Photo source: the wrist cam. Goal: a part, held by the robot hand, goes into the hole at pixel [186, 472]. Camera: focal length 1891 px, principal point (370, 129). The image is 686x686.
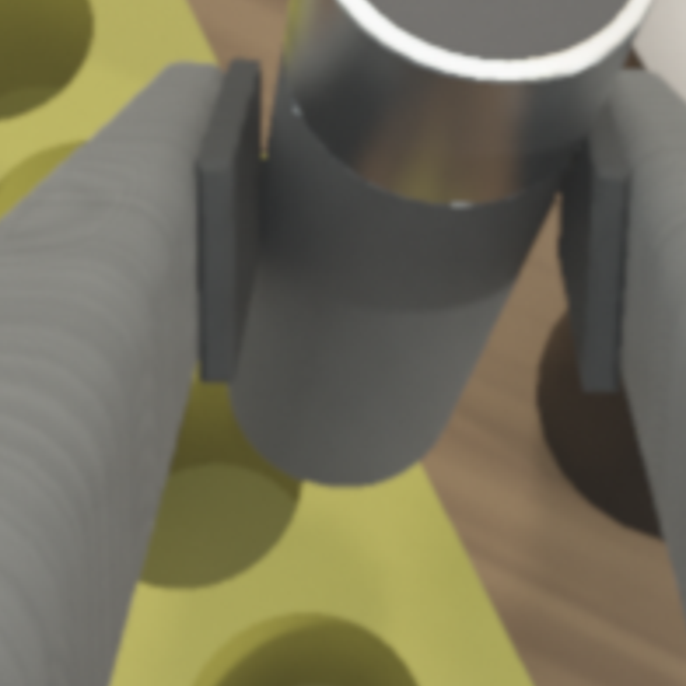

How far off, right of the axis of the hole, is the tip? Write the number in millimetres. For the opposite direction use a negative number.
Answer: 14.2
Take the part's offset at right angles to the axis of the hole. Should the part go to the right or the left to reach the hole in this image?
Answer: The left
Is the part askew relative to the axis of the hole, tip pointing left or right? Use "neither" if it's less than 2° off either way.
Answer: left
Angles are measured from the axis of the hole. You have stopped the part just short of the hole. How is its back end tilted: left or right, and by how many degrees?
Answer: Right, 8°
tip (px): (341, 379)
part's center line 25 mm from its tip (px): (382, 250)
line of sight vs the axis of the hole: 19°
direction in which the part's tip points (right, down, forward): [-0.13, 0.47, 0.87]
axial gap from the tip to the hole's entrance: 21.3 mm
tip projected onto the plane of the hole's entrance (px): (345, 463)
